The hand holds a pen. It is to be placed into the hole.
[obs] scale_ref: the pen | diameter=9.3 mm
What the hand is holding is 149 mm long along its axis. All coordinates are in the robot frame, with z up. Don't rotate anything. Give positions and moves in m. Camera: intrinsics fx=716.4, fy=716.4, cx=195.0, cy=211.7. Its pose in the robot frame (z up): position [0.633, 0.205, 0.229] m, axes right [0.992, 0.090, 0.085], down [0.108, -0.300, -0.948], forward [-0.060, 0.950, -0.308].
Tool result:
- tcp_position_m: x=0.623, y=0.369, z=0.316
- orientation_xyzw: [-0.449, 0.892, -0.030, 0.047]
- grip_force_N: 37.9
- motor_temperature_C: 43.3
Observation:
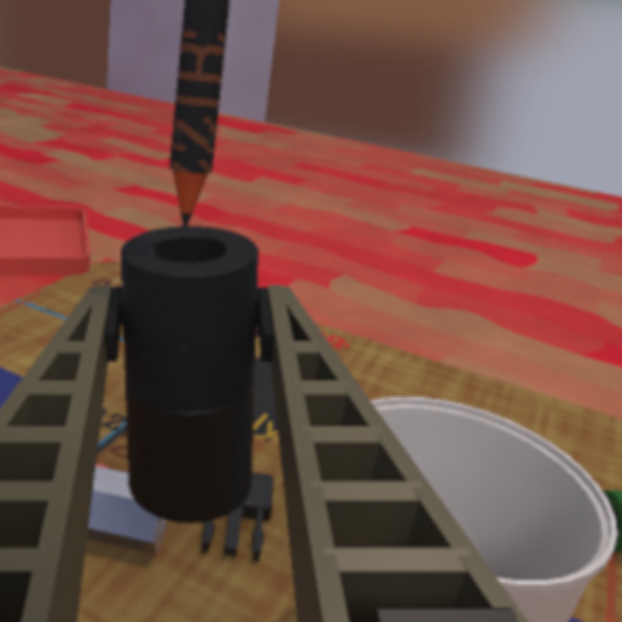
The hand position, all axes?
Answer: x=0.623, y=0.369, z=0.316
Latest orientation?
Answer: [-0.449, 0.892, -0.030, 0.047]
